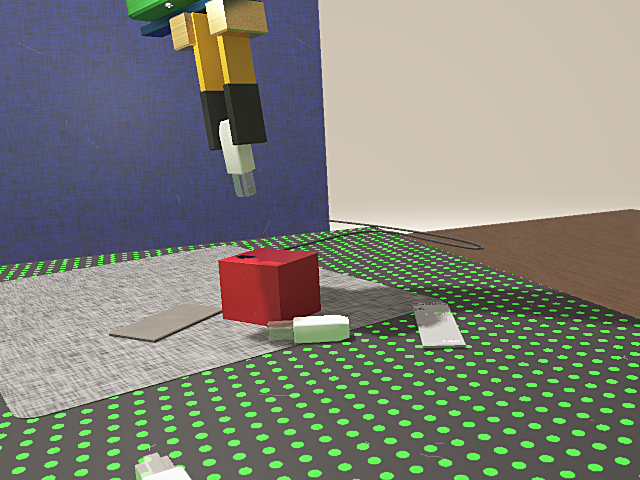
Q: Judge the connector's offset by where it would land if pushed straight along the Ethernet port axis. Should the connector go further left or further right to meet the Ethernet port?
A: left
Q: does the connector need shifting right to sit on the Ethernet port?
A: no
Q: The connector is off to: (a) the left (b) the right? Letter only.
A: b
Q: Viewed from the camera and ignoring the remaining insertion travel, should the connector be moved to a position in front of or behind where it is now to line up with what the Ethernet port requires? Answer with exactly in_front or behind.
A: behind
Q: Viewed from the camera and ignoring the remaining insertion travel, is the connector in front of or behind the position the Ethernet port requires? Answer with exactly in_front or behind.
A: in_front
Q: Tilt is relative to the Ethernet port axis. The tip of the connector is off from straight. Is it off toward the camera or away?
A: away
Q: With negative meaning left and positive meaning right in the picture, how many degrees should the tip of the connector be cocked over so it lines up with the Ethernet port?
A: -7.4°
